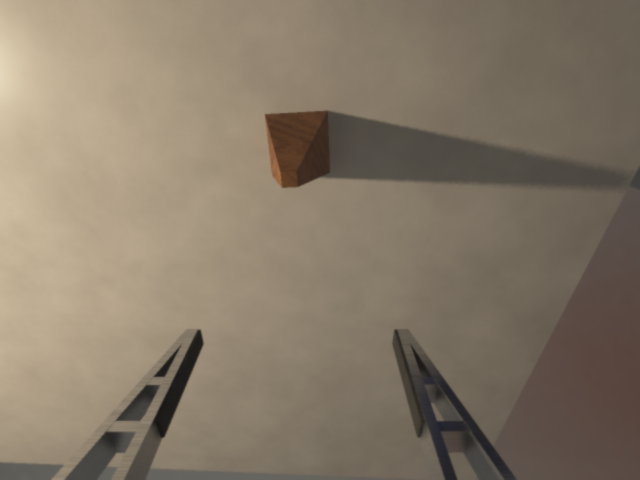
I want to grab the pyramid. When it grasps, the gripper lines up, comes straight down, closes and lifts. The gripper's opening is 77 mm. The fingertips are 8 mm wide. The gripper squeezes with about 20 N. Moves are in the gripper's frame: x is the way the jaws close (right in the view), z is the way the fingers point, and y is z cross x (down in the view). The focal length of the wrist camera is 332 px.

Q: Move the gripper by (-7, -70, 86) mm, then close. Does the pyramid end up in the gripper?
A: No.
